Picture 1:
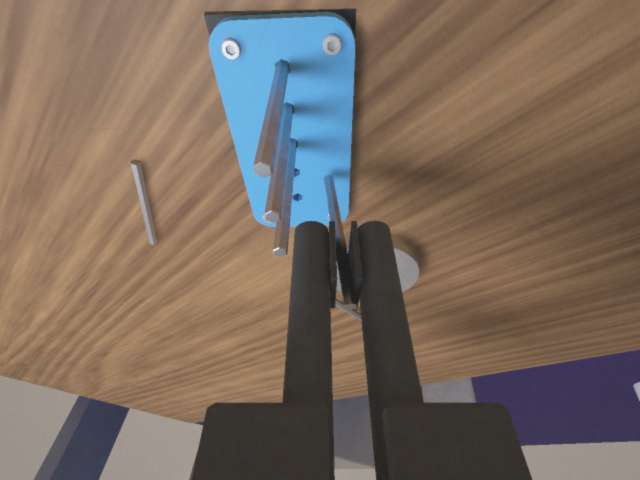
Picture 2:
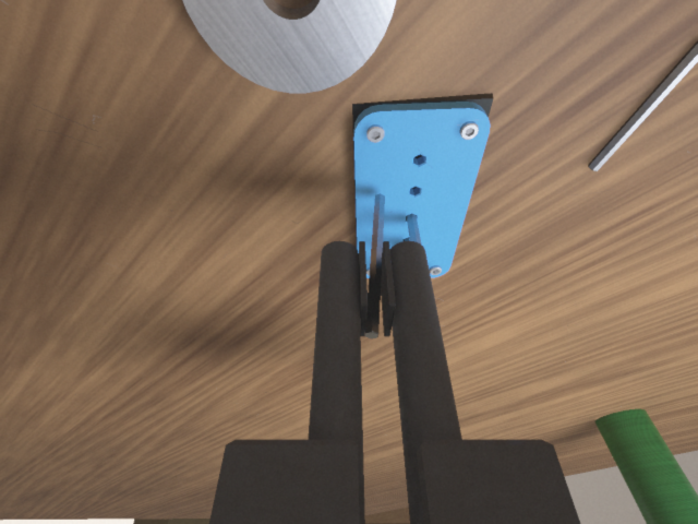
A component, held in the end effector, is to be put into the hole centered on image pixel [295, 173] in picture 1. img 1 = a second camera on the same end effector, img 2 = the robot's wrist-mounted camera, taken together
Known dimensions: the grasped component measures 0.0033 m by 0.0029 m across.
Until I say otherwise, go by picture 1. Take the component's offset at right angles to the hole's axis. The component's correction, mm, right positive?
-10.6 mm

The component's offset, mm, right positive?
10.6 mm

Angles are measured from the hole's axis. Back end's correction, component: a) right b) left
b

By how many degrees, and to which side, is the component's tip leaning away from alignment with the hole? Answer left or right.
5.6 degrees, left

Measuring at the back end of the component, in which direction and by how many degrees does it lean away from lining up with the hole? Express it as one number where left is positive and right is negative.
-5.6°
